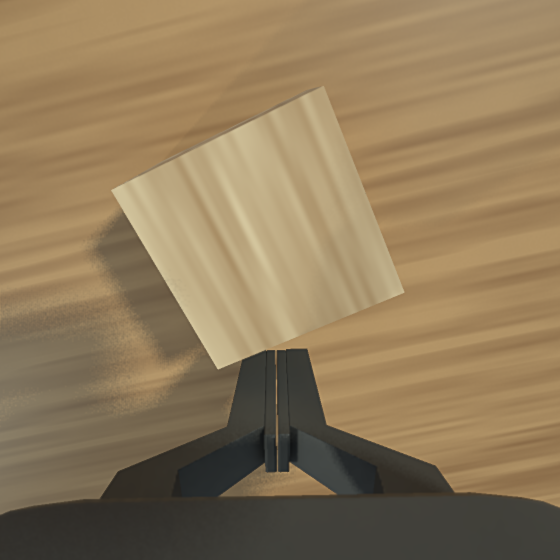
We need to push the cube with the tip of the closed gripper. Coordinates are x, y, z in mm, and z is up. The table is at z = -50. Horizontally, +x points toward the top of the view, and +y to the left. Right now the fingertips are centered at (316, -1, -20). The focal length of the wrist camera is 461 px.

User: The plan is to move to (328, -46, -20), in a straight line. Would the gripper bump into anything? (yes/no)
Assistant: no
